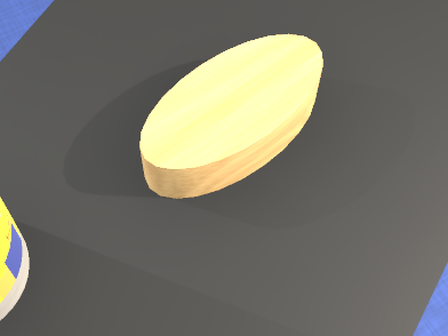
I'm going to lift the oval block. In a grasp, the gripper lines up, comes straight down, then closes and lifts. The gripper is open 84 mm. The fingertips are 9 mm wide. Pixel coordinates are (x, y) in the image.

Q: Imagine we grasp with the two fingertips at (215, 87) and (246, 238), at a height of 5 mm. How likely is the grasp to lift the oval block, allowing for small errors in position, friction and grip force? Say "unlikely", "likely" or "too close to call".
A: unlikely
